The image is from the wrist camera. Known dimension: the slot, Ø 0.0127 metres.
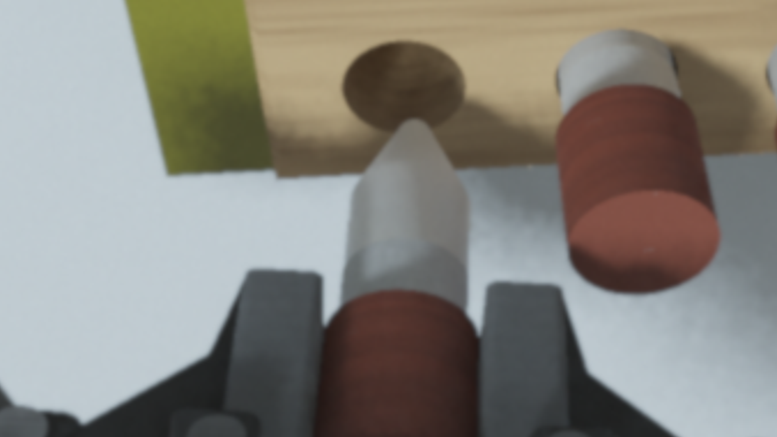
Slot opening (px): (404, 88)
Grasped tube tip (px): (414, 130)
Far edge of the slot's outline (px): (404, 133)
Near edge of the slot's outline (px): (403, 40)
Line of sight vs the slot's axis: 41°
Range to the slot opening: 15.8 cm
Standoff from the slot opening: 2.3 mm
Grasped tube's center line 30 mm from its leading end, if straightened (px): (418, 360)
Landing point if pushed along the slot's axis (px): (414, 115)

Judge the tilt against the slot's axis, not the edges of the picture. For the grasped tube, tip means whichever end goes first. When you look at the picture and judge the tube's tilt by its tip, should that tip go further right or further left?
The tip should go further left.

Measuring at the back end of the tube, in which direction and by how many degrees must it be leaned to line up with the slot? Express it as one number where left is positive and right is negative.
-3°

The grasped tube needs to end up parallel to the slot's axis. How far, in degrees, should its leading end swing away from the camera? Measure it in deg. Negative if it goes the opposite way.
1

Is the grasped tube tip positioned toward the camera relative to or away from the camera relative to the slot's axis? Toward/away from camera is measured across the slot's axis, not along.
Away
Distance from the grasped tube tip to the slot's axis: 3.9 mm
